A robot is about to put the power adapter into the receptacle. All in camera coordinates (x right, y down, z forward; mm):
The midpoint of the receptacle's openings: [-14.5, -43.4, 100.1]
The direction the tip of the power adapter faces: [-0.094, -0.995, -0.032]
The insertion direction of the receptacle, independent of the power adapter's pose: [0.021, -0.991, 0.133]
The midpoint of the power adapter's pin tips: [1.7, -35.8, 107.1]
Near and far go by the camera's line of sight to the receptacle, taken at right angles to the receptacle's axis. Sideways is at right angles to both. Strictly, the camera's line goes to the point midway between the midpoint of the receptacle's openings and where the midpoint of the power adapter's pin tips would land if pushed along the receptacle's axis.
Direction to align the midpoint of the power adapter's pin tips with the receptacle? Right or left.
Left
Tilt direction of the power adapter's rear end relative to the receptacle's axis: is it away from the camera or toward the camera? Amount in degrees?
Away, 9.0 deg
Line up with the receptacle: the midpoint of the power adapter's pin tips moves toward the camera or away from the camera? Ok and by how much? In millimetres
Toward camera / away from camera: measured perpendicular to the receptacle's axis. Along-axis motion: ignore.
Toward, 6.6 mm
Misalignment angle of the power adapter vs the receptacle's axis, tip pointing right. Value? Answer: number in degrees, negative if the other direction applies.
-7.3
